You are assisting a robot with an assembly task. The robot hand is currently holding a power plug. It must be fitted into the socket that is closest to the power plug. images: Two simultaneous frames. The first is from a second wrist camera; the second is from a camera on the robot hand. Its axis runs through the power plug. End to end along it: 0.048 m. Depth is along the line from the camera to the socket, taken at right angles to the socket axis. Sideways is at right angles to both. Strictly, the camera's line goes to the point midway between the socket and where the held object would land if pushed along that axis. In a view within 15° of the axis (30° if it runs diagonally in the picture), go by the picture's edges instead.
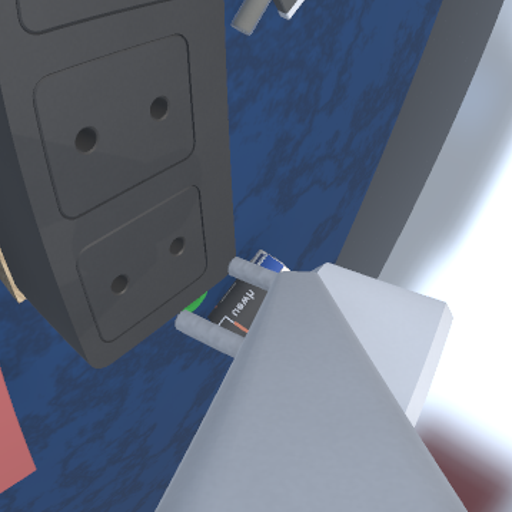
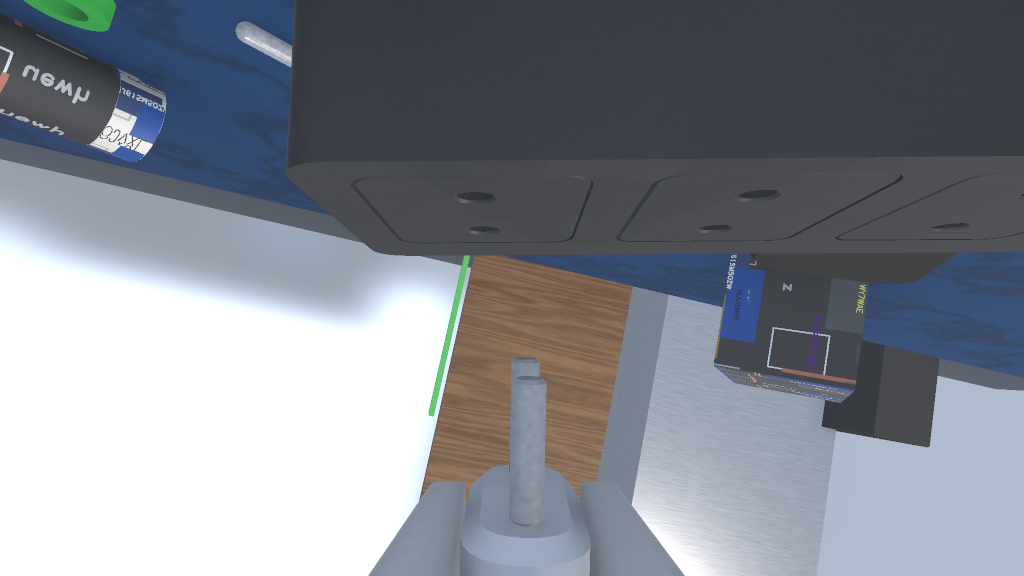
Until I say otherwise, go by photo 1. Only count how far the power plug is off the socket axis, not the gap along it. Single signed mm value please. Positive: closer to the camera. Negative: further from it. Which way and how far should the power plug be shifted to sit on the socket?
-7

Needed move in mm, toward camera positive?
-7 mm

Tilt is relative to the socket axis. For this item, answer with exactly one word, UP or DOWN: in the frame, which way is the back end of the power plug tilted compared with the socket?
UP

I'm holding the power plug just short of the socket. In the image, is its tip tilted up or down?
Down

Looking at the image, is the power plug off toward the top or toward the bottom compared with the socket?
It's off toward the top of the image.

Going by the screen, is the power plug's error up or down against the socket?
The error is up on the screen.

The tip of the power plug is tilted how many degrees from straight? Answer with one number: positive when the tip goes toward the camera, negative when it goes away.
+6°

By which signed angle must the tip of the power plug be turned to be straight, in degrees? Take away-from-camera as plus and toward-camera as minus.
+6°
